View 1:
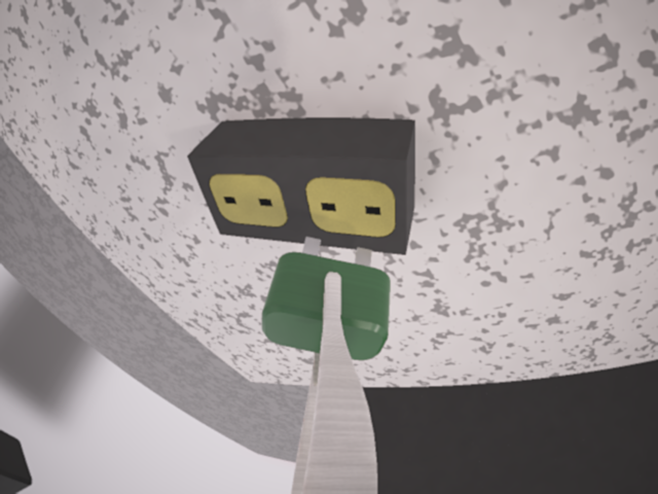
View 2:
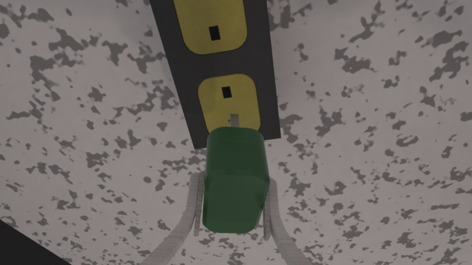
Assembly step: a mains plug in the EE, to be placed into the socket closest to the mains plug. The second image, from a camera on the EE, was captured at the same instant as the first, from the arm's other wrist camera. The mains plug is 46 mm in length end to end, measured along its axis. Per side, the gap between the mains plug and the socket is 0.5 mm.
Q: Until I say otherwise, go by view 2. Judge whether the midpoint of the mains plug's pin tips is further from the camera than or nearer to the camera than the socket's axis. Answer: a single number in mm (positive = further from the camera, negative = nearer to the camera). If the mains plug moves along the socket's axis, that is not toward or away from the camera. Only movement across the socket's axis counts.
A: 1.0
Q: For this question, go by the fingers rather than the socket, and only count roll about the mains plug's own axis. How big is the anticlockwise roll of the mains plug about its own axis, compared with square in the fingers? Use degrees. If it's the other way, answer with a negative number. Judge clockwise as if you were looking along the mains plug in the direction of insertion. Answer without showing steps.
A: -0.1
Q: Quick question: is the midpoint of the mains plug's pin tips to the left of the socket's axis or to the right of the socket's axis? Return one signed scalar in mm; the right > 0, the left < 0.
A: 1.6
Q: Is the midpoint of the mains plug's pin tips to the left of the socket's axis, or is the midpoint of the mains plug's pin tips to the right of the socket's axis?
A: Right
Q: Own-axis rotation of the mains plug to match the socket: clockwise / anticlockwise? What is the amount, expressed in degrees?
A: Anticlockwise, 15.9°
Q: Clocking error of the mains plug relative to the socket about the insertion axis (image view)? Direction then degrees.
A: CW 15.9 deg
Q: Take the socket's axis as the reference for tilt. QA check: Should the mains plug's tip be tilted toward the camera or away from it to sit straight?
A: The tip should be tilted 7.8° away from the camera.
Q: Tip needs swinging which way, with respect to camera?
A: Away from the camera.
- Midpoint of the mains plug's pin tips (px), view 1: (338, 245)
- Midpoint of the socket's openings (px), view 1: (350, 208)
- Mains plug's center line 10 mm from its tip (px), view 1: (335, 263)
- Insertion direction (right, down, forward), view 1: [0.28, -0.70, 0.65]
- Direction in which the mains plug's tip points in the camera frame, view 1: [0.14, -0.69, 0.71]
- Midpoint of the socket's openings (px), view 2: (230, 108)
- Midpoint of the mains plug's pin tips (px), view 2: (231, 134)
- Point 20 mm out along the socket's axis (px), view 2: (229, 126)
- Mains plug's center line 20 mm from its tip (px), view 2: (232, 161)
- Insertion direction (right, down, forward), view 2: [0.01, -0.54, 0.84]
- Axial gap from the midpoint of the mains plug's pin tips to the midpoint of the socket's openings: 26.5 mm
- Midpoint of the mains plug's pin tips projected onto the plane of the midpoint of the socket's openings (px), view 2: (232, 110)
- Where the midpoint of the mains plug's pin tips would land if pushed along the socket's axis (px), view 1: (352, 206)
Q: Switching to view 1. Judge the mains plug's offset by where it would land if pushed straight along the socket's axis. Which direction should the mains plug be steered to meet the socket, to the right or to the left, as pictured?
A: It should be steered to the left.
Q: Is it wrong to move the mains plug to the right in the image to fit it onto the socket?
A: Yes
